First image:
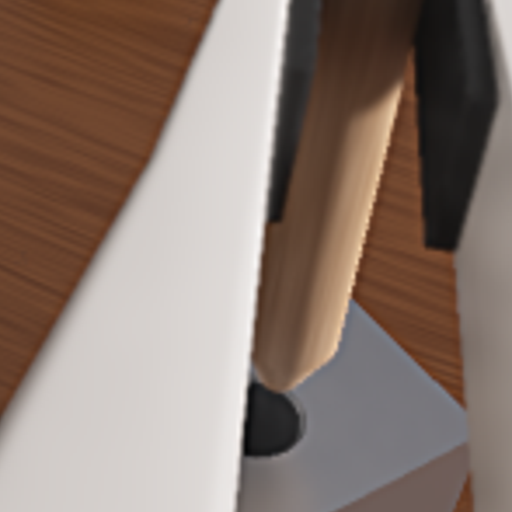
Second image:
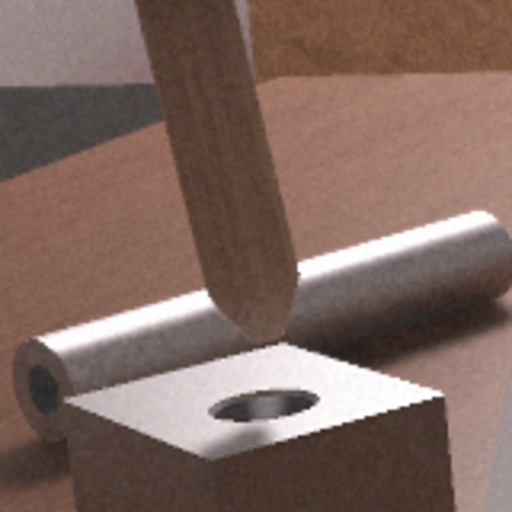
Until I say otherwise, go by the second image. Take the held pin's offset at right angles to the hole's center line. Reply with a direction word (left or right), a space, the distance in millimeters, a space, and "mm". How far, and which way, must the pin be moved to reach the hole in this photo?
left 1 mm
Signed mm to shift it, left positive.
1 mm
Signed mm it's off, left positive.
-1 mm
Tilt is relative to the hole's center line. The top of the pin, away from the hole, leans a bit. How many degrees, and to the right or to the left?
7° to the left
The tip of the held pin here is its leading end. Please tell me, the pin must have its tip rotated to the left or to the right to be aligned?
To the left.
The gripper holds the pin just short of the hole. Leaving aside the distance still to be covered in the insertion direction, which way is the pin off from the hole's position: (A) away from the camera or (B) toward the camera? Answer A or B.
A
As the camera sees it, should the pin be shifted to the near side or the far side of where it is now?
the near side
